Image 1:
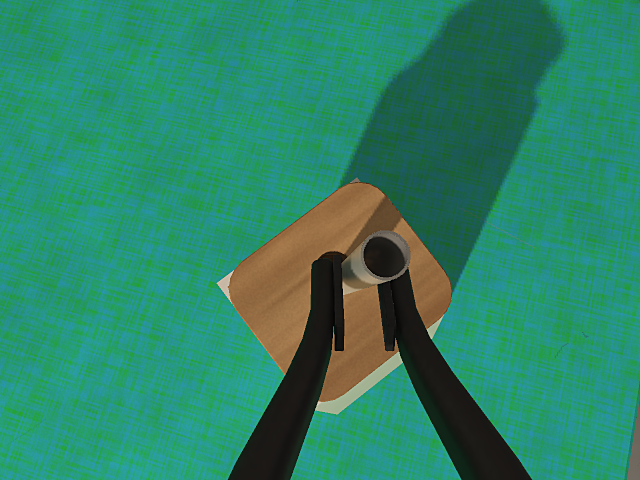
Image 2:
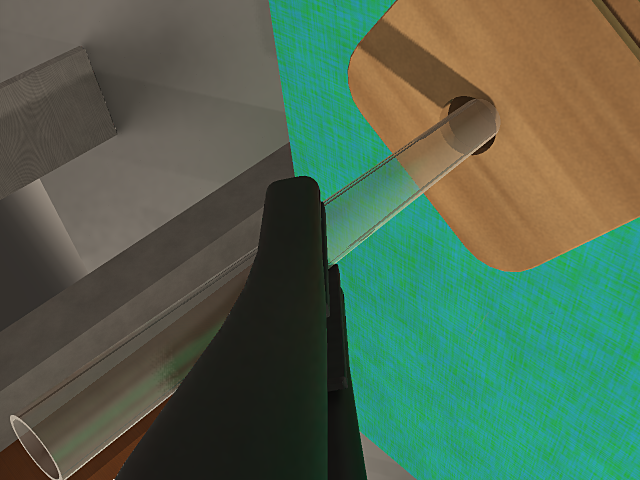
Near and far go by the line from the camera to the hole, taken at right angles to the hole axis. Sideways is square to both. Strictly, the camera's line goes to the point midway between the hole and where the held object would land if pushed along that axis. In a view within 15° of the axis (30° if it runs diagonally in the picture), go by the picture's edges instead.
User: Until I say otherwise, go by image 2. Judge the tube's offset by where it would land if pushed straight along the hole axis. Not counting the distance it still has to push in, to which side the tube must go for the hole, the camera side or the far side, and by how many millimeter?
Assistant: To the far side, 4.4 mm.
